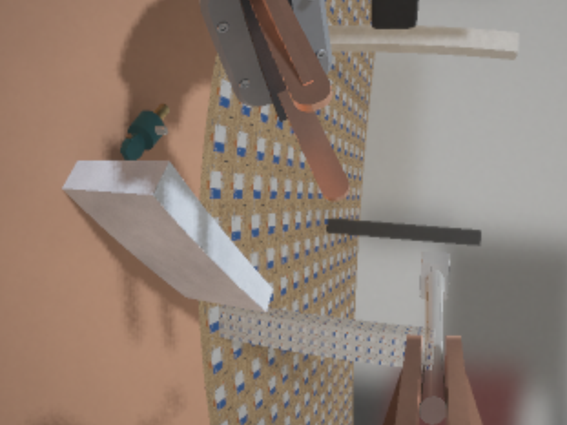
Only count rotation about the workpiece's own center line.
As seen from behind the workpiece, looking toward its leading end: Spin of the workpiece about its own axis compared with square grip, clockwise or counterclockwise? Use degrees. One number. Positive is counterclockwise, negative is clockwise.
-2.2
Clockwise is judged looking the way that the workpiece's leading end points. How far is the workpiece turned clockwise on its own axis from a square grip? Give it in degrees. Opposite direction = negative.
+2.2
